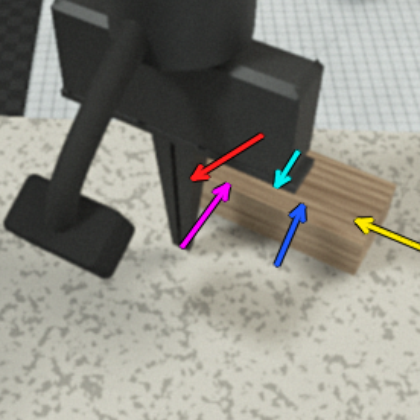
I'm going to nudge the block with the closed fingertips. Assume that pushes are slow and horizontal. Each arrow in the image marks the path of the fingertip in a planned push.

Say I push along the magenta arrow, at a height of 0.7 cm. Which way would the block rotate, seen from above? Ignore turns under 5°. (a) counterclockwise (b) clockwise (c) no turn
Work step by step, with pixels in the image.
The push goes from [182, 246] to [227, 185].
In the image, it goes mostly up.
The center of mass is at [291, 194]. Projected to the push's height, it's at [290, 203].
The push's line passes left of the center of mass.
Pushing up, left of the center of mass, turns it clockwise.
Answer: b
